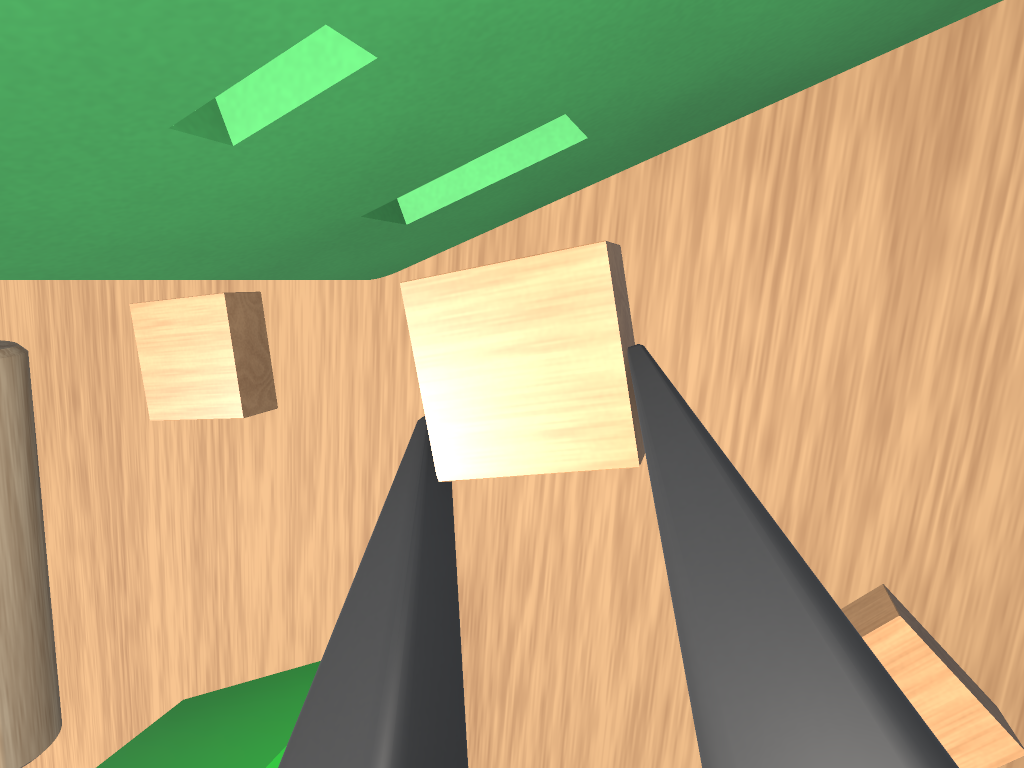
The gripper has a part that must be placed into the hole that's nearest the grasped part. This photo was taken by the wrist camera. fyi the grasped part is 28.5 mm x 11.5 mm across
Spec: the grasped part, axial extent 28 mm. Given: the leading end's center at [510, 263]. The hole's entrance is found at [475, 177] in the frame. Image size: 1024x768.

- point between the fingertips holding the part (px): [529, 390]
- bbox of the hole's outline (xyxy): [360, 114, 587, 224]
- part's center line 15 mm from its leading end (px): [528, 370]
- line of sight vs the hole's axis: 74°
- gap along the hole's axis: 12.0 mm
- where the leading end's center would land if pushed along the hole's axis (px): [480, 179]
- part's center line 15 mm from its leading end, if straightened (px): [547, 366]
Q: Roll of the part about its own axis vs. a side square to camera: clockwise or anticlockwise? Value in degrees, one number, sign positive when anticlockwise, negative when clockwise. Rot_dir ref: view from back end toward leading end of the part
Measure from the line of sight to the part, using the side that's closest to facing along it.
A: +18
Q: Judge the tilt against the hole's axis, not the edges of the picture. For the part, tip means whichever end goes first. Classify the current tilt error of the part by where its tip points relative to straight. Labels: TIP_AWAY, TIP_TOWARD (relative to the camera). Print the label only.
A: TIP_TOWARD
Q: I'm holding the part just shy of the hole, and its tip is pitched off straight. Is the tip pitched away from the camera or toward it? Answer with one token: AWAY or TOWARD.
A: TOWARD
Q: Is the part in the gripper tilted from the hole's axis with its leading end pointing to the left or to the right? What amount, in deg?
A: 10° right
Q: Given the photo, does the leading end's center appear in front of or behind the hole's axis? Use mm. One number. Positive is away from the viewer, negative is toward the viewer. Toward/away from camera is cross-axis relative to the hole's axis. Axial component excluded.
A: +2.0
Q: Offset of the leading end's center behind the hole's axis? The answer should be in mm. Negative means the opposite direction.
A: +2.0
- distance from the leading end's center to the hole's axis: 2.1 mm
